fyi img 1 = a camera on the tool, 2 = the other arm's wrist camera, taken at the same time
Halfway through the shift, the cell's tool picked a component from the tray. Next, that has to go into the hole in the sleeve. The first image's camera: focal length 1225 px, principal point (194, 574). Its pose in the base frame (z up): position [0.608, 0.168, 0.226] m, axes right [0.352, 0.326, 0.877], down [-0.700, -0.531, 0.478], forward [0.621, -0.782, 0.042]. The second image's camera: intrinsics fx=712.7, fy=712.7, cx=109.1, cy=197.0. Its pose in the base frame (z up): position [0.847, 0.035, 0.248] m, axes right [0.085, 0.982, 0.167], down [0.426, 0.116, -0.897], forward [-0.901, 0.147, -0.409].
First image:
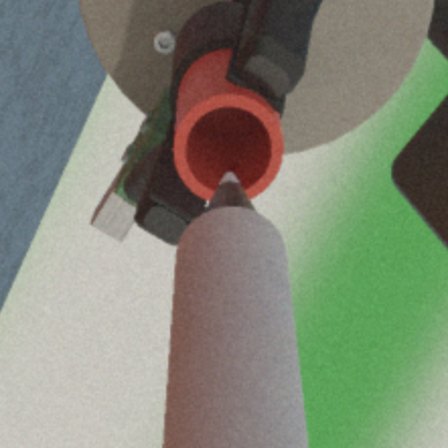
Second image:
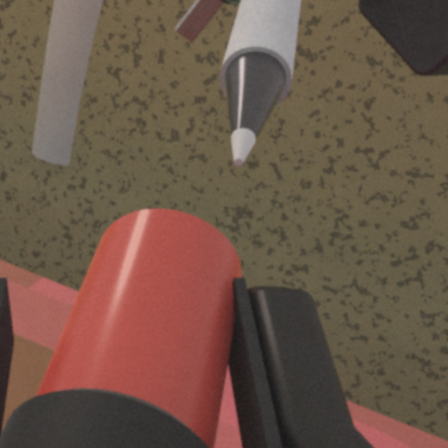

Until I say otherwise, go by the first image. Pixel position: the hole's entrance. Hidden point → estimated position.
(228, 150)

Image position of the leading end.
(229, 176)

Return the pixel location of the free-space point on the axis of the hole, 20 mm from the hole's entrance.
(229, 197)

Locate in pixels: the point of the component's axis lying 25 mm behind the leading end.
(230, 251)

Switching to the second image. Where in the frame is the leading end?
(238, 162)

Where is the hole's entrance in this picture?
(168, 267)

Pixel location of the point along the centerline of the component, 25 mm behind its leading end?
(253, 86)

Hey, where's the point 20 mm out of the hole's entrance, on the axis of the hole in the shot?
(195, 173)

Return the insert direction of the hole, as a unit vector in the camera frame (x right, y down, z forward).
[-0.25, 0.58, -0.77]

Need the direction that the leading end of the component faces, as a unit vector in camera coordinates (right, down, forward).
[-0.25, 0.58, -0.78]

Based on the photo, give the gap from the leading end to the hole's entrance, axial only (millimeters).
29.7

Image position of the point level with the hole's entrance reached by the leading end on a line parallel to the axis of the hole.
(210, 296)

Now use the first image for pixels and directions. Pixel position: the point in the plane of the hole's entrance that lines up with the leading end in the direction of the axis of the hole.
(227, 108)

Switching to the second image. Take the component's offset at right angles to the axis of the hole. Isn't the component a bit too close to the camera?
No

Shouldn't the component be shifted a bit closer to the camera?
Yes

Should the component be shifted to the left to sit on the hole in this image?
Yes

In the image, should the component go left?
Yes

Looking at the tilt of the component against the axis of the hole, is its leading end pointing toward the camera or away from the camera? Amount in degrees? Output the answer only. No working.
0°
